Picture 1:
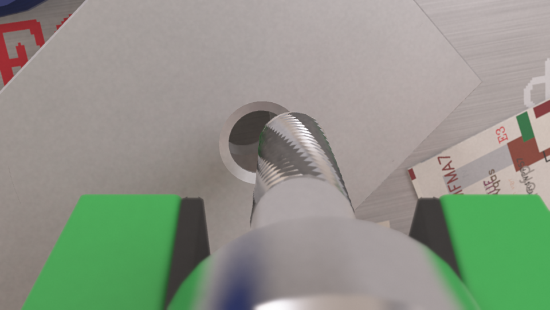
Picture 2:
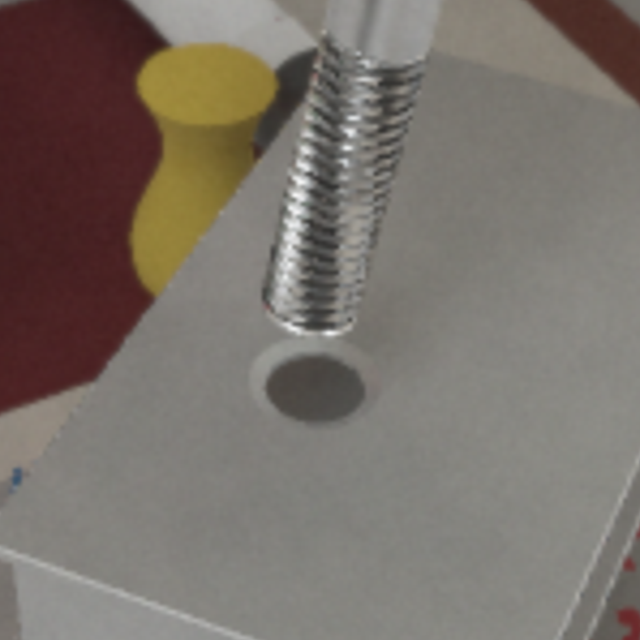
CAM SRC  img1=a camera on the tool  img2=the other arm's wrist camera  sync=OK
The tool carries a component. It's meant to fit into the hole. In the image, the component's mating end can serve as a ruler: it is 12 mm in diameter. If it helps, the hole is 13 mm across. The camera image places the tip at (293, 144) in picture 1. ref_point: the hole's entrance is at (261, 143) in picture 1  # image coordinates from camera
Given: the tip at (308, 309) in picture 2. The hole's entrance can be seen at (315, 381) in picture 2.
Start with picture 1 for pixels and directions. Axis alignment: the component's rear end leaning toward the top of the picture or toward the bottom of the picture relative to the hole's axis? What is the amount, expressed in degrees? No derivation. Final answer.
down, 1°
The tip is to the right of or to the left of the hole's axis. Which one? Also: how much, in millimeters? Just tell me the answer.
right, 2.9 mm
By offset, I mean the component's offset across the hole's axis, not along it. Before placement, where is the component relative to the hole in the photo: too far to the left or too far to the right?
It's too far to the right.
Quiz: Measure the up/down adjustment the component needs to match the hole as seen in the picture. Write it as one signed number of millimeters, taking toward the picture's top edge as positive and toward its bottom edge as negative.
-3.5 mm
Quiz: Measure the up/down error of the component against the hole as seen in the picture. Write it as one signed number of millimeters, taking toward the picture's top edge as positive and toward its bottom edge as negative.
+3.5 mm
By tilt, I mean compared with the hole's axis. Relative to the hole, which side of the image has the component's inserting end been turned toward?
Right
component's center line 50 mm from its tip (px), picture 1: (309, 281)
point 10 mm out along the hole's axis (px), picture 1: (270, 155)
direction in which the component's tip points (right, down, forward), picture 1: [0.00, -0.27, 0.96]
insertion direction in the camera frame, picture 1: [-0.19, -0.24, 0.95]
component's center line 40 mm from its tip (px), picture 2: (382, 12)
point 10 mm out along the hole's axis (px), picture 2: (318, 323)
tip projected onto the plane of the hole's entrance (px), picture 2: (304, 405)
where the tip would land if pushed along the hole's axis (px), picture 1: (275, 125)
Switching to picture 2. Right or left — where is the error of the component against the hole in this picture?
Left
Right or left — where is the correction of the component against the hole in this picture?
Right
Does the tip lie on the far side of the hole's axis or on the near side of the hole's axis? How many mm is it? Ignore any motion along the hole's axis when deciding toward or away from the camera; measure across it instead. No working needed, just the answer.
near side, 4.3 mm
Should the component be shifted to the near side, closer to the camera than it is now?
No
